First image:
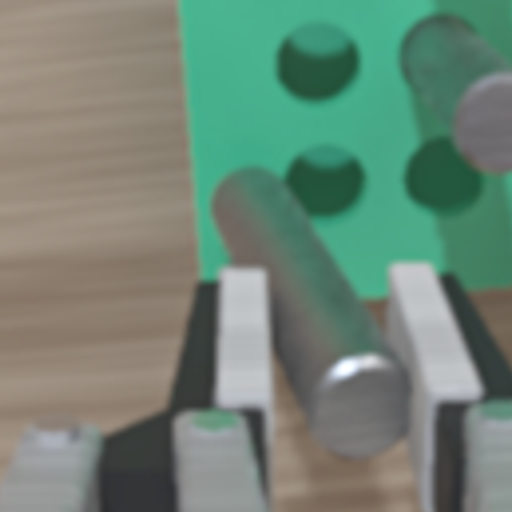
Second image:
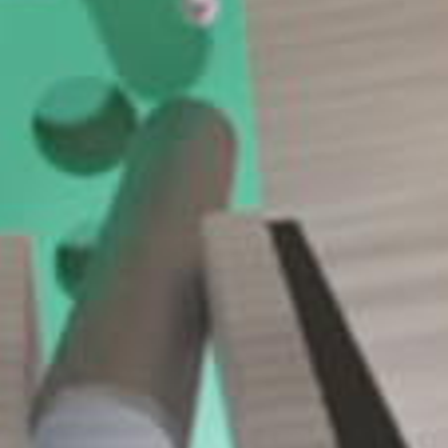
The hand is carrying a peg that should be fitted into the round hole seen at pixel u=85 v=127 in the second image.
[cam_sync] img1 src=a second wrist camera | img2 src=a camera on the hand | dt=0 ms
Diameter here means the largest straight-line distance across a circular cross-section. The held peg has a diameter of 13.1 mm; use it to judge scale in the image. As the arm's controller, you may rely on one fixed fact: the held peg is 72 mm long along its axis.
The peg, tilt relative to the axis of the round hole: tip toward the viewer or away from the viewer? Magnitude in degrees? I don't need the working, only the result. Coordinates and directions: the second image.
3° away

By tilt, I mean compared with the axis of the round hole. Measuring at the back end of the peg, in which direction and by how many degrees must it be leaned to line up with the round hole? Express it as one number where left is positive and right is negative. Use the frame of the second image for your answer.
-9°

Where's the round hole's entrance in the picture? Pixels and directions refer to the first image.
(325, 186)

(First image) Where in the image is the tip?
(249, 203)

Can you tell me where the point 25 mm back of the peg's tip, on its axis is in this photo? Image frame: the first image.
(281, 260)

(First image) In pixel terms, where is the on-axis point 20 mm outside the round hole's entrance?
(335, 221)

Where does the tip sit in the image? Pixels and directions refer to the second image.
(188, 144)

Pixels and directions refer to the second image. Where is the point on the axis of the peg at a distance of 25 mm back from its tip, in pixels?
(167, 223)

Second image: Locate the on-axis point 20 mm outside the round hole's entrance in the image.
(85, 190)

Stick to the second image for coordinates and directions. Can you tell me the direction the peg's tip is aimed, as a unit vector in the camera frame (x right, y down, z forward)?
[0.14, -0.26, 0.96]

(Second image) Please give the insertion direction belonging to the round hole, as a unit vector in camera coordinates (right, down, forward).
[-0.02, -0.30, 0.95]

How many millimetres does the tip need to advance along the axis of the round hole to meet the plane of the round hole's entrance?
9 mm

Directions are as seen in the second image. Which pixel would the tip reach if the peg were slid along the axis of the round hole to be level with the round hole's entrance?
(183, 118)

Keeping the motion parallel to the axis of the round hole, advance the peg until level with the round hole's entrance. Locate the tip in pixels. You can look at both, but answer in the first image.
(248, 188)
